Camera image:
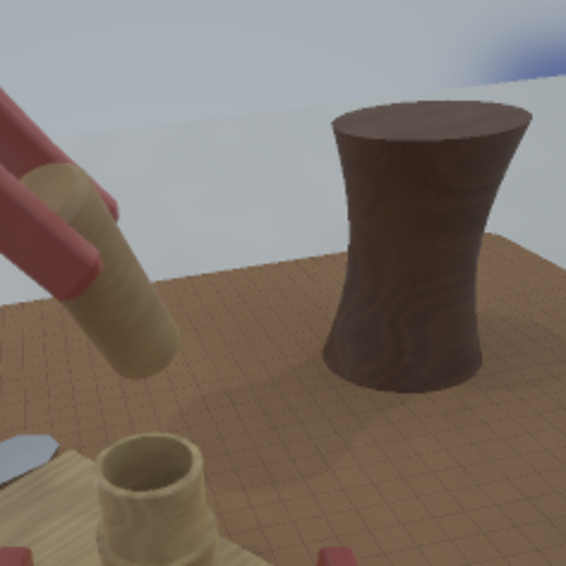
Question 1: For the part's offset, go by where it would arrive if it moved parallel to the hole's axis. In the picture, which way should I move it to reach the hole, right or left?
left

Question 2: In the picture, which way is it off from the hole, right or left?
right

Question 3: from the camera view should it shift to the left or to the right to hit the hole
to the left

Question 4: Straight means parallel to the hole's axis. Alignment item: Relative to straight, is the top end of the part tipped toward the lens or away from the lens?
The top end is tipped 24° toward the lens.

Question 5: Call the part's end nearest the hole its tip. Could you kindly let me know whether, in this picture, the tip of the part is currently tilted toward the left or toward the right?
The tip is tilted toward the right.

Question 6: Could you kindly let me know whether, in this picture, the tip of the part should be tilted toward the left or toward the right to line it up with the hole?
The tip should be tilted toward the left.

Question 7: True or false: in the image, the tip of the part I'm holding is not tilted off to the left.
True

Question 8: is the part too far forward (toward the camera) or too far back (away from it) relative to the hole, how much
too far back, 35.8 mm

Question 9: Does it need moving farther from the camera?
No.

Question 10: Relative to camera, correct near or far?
Near
